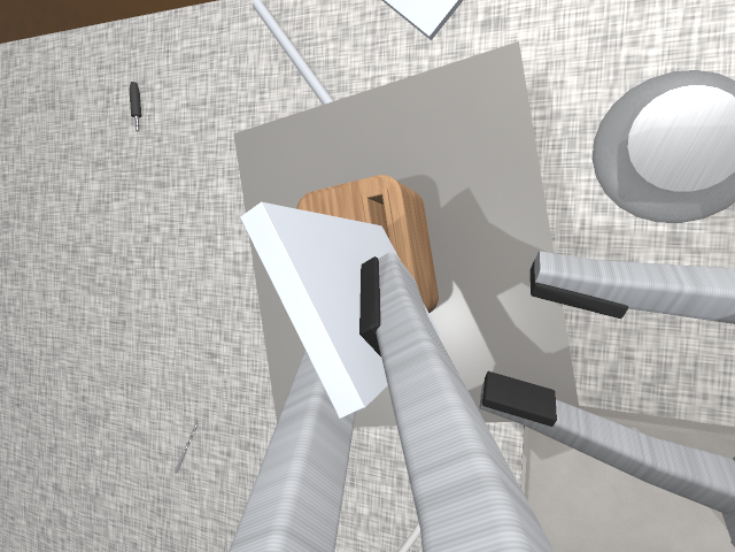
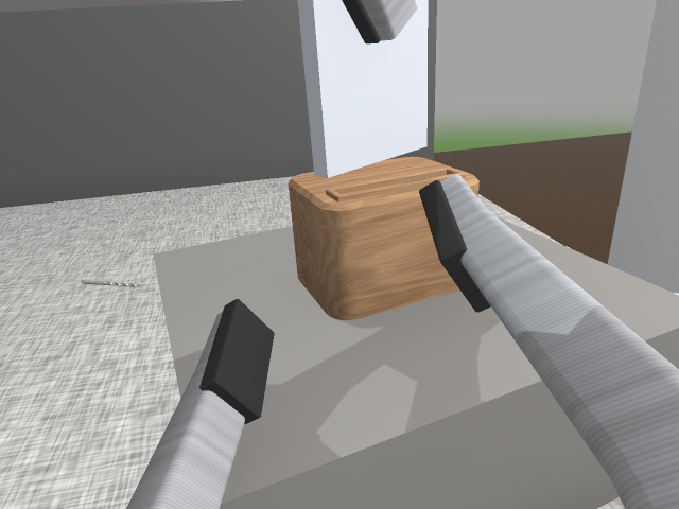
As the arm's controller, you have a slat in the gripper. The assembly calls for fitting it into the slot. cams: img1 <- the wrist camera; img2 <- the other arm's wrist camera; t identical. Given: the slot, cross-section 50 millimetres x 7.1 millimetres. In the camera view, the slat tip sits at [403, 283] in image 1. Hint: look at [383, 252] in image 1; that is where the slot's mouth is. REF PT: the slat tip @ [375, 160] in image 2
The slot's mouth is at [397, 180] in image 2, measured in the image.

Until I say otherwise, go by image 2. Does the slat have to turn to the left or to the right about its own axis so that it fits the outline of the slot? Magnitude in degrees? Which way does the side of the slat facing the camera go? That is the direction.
Left, 20°
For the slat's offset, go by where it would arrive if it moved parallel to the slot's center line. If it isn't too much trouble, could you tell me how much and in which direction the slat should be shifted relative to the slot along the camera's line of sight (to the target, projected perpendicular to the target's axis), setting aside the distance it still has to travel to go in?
16.1 mm away from the camera
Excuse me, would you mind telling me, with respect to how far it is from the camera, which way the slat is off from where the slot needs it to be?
Too near the camera
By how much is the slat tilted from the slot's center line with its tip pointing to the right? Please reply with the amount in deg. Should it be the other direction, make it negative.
1
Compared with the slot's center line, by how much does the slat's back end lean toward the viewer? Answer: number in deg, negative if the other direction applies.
1
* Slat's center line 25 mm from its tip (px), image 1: [385, 287]
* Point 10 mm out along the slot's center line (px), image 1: [375, 252]
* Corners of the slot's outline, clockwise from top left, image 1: [366, 198], [381, 194], [399, 308], [384, 310]
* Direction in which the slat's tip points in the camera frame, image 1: [0.34, -0.05, 0.94]
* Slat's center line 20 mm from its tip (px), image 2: [372, 99]
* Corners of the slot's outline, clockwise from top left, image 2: [333, 189], [446, 168], [457, 172], [340, 193]
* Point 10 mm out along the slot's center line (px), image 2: [396, 154]
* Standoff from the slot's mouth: 1.20 cm
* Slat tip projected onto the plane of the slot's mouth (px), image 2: [375, 193]
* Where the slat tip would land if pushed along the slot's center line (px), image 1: [411, 281]
